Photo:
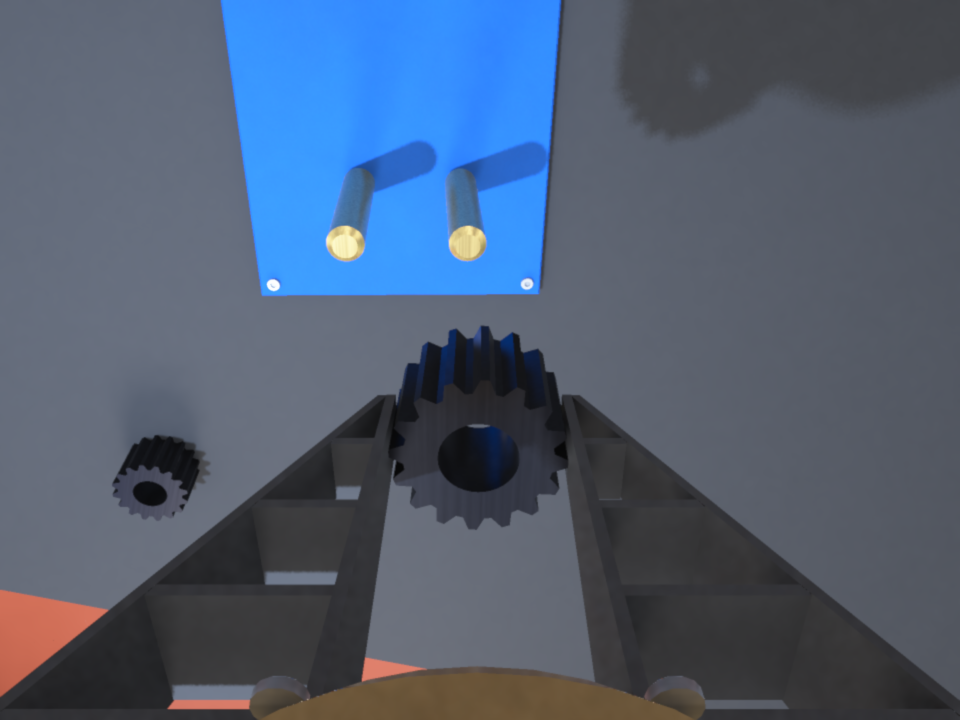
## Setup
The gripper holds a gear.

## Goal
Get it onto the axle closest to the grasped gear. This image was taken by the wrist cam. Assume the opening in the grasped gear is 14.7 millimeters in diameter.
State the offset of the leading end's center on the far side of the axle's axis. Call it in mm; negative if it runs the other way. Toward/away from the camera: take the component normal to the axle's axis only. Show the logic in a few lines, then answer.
Leading end at (478, 397), axle at (468, 246)
Gap along the axis ≈ 90.2 mm
Pushed straight on, it lands at (460, 229)
Its miss has a component of 17.4 px closer to the camera
Scale that way ≈ 3.05 px/mm
Offset = 17.4 / 3.05 = 5.7 mm
=> -5.7
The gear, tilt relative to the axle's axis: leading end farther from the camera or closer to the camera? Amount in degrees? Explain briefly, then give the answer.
If it were straight, the gear would be seen about 35° from end-on
It's seen about 30° from end-on
Its back end leans 35 - 30 = 5° closer to the camera, so its leading end points farther from the camera
=> farther, 5 deg
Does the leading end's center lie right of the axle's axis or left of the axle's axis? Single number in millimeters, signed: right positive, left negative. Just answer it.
-1.7
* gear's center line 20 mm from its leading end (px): (478, 453)
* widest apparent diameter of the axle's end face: 25 px
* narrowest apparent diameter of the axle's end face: 23 px
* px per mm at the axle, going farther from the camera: 3.0
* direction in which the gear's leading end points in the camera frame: [0.00, -0.46, 0.89]
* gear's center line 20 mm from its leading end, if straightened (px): (485, 459)
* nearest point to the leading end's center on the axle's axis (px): (489, 418)
